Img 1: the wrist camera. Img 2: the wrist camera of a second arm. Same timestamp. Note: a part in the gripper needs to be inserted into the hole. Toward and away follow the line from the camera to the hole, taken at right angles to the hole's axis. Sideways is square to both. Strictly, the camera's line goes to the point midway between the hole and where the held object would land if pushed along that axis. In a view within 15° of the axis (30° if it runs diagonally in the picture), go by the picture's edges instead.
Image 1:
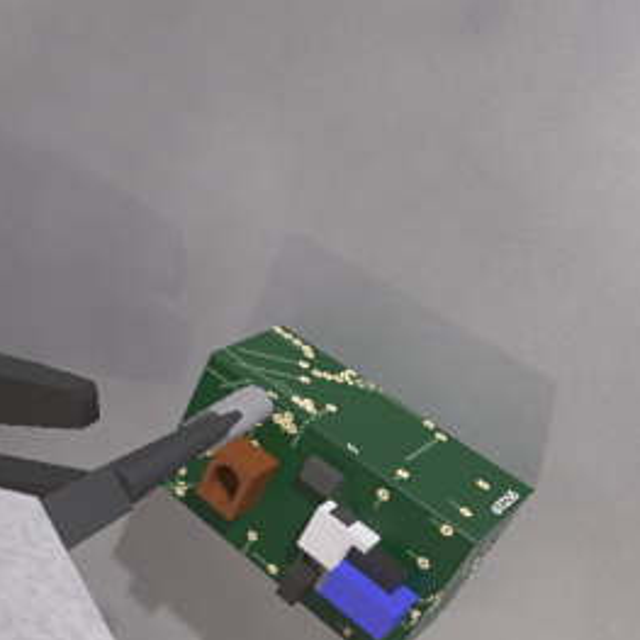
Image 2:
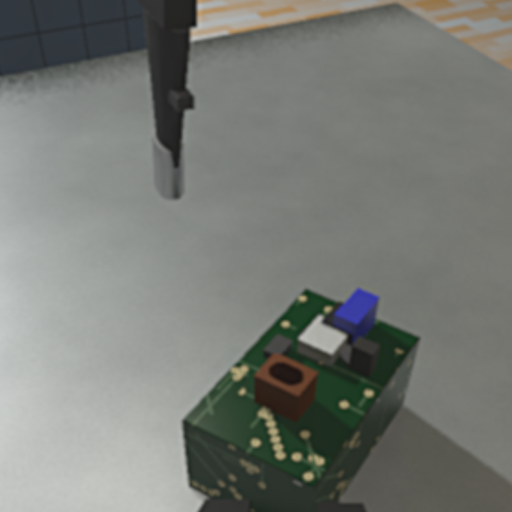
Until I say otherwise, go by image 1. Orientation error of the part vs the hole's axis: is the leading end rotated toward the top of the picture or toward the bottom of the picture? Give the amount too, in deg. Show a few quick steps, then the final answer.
Leading end at (251, 405)
30 mm back along its center line: (99, 496)
If it were straight, that would be at (98, 478)
The difference has a component of 15.1 px toward the bottom of the picture
At about 9.38 px/mm, that's 15.1 / 9.38 = 1.6 mm
Its tail end leans asin(1.6 / 30) = 3° that way, so its leading end points toward the top of the picture
So: 3° up

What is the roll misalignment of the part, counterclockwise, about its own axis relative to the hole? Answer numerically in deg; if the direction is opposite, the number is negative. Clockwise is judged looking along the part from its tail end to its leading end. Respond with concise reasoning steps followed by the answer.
Across its leading end, its midline runs from (242, 390) to (260, 419)
Matched to the hole, that would run from (237, 395) to (265, 414)
So it's rolled about 30° clockwise
So: -30

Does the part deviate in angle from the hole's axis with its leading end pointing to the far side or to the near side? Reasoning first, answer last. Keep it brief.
If it were straight, the part would be seen about 37° from end-on
It's seen about 39° from end-on
Its tail end leans 39 - 37 = 2° to the far side, so its leading end points to the near side
So: Near side

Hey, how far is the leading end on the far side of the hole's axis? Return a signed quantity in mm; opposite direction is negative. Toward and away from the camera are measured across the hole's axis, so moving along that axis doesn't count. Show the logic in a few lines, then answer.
Image 1: leading end at (251, 405), hole at (223, 484)
Image 2: leading end at (169, 190), hole at (286, 373)
Let g be the gap along the axis, d the offset away from image 1's camera, and s the offset downward in image 1
s ≈ -8.1 mm
In image 1 it looks -8.4 mm out along the axis: 0.65 g + 0.76 d + 0.03 s = -8.4
In image 2 it looks 32.9 mm out along the axis: 0.7 g - 0.6 d + 0.4 s = 32.9
Solving: g = 24.5 mm, d = -31.7 mm
So: -31.7

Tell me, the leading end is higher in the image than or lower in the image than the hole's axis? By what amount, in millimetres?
8.1 mm higher

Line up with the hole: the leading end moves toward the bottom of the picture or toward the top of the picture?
Down
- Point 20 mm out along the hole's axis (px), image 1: (149, 526)
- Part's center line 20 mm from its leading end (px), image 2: (167, 85)
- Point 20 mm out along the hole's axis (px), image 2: (291, 294)
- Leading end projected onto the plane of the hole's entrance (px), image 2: (178, 293)
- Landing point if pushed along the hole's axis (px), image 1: (345, 359)
